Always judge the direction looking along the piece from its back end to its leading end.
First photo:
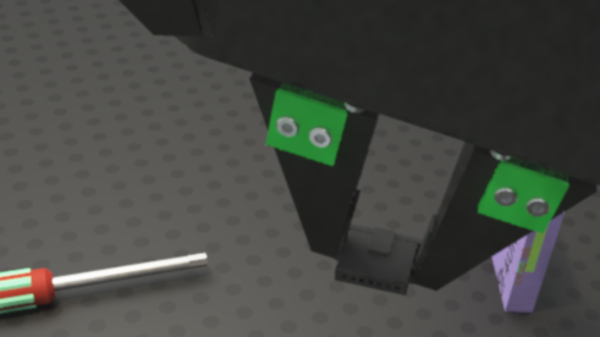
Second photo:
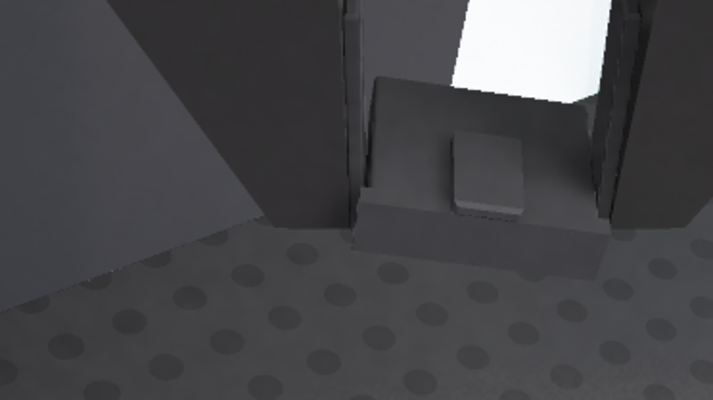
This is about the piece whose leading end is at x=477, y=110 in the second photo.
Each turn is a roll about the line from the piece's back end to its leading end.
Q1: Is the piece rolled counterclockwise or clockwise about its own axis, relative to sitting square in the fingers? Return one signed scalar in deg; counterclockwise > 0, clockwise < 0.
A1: -9
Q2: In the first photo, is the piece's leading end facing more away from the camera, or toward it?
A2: Toward
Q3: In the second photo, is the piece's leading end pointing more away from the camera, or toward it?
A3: Away
